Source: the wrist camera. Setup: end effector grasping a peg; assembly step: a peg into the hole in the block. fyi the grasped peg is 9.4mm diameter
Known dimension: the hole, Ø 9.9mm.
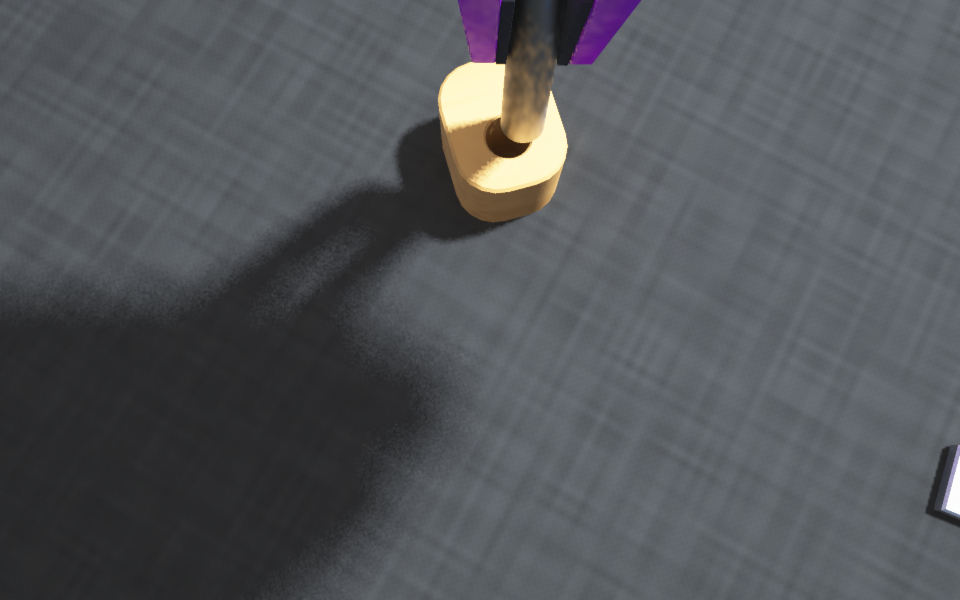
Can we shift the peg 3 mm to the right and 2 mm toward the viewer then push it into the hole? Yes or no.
No. That move goes the wrong way. Swing the peg's rear end 6.4 degrees toward the viewer, pivoting on its tip. Shift the peg 3 mm to the left and 2 mm toward the viewer. Then push it straight in.
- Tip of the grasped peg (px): [522, 123]
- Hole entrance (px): [508, 136]
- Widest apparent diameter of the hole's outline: 45 px
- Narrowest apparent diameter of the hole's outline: 42 px
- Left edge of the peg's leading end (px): [500, 120]
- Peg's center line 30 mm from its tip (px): [534, 31]
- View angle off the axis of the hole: 24.2 degrees
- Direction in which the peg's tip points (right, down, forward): [-0.02, 0.32, 0.95]
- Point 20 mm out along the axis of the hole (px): [513, 92]
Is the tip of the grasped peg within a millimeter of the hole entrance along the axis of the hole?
No
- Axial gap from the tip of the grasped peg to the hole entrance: 4 mm
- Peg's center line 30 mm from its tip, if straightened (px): [533, 48]
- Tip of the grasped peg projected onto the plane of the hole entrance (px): [521, 130]
